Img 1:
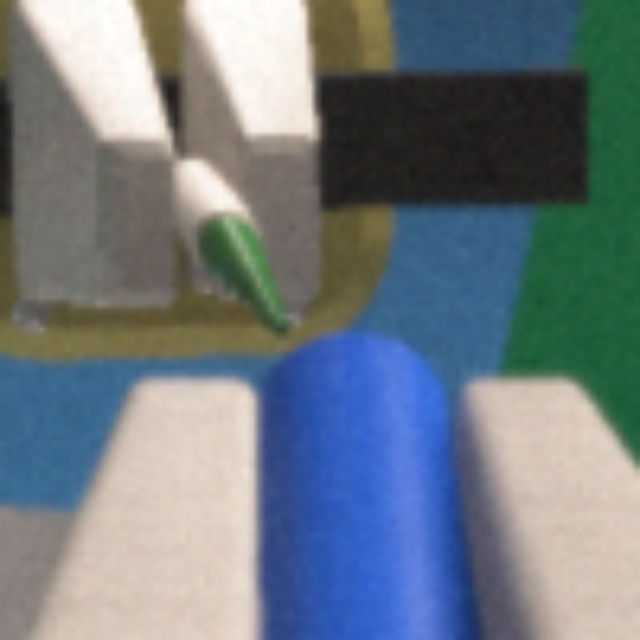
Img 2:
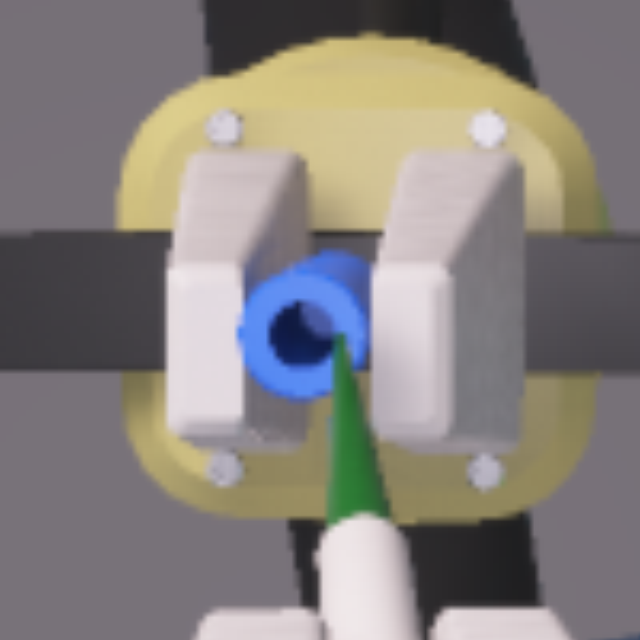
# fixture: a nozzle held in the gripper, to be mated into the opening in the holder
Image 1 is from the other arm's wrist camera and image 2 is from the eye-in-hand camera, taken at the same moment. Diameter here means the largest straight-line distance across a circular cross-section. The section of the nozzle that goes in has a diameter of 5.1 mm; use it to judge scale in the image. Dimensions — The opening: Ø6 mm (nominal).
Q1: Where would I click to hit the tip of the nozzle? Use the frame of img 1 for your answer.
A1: (281,329)
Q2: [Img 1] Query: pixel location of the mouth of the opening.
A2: (350,417)
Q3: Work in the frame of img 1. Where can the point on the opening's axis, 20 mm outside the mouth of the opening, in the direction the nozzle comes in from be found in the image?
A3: (338,282)
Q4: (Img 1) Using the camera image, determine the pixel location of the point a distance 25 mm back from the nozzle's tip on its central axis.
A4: (246,276)
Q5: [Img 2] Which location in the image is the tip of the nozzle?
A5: (341,338)
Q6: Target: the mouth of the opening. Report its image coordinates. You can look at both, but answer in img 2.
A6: (302,335)
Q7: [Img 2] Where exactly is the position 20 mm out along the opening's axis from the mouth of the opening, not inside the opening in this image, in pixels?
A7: (285,352)
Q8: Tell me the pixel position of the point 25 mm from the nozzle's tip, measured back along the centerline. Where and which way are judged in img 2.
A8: (352,452)
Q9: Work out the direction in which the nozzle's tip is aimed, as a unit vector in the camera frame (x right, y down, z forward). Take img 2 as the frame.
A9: [0.00, -0.45, 0.89]
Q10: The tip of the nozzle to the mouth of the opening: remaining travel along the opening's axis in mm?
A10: 11 mm
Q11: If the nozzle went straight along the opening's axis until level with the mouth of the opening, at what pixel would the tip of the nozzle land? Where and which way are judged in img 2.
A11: (347,329)
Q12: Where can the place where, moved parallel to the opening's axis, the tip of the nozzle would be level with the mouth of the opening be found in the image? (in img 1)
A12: (283,408)
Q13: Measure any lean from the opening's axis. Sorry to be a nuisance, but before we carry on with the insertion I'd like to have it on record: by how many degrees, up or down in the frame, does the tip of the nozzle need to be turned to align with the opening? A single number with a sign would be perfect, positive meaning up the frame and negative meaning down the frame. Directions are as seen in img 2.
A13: -16°
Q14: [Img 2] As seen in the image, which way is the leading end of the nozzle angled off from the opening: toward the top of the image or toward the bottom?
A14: top
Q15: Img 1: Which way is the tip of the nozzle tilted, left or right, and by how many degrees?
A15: Right, 6 degrees
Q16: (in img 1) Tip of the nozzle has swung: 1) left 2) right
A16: 2
